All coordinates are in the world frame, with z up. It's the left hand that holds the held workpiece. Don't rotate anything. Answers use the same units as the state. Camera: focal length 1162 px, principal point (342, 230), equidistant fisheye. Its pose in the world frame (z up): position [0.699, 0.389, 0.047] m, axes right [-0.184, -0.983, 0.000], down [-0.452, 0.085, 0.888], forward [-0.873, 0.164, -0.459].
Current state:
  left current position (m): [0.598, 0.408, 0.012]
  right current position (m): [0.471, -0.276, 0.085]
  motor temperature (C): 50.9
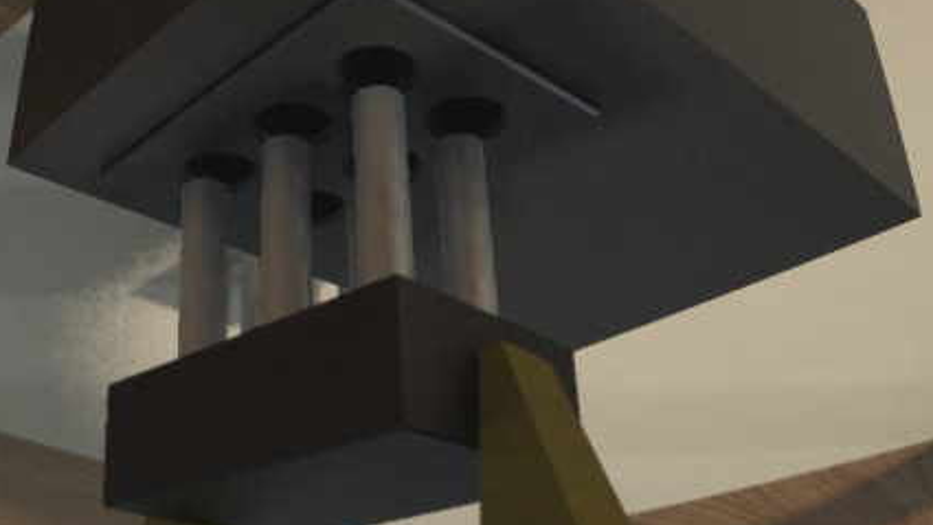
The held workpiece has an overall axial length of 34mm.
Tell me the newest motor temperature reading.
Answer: 50.9 C
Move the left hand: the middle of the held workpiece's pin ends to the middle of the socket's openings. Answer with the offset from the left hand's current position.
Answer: [0.001, -0.001, -0.001]
